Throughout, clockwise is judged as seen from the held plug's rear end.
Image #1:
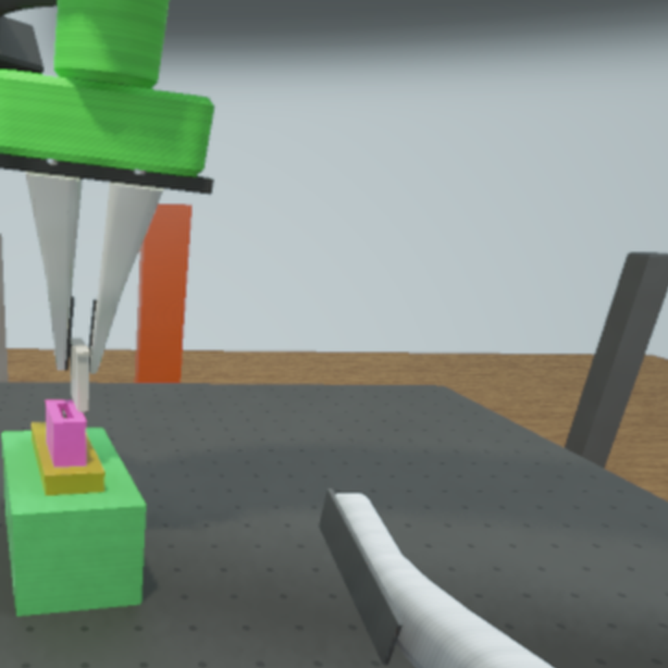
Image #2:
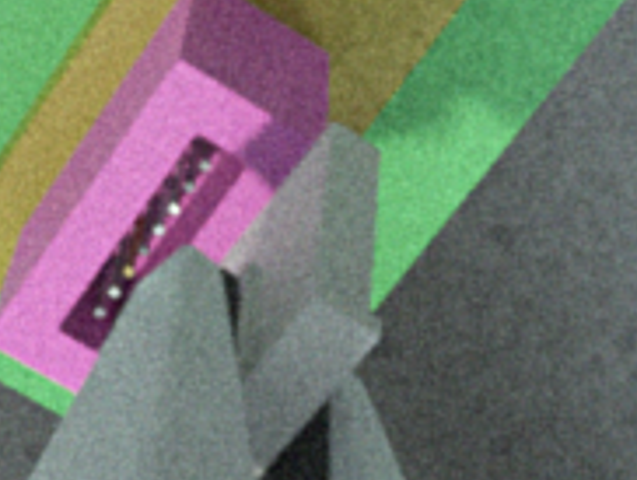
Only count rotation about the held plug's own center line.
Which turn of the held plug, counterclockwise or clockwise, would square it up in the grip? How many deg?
Clockwise, 11°
